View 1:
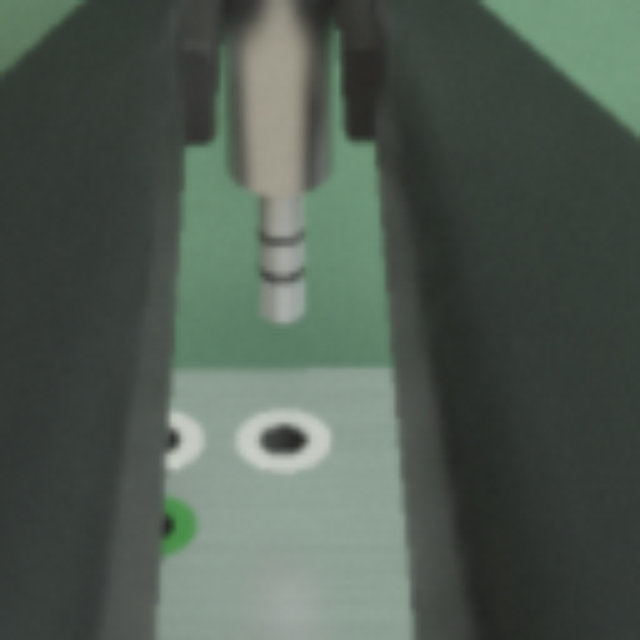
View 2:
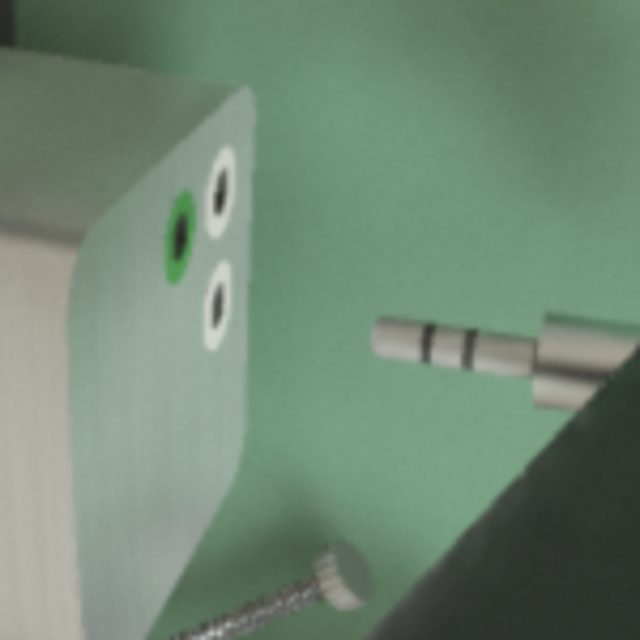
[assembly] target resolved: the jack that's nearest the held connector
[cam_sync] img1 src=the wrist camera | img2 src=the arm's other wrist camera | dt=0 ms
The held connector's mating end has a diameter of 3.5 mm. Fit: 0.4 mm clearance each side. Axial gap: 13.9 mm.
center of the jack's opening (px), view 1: (283, 440)
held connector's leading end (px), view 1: (282, 314)
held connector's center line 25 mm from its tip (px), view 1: (279, 37)
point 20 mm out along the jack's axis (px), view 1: (281, 248)
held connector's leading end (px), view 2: (374, 334)
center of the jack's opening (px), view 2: (217, 305)
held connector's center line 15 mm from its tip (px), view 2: (551, 360)
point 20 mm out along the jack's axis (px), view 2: (446, 343)
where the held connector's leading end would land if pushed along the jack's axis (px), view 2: (215, 307)
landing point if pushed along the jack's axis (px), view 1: (283, 444)
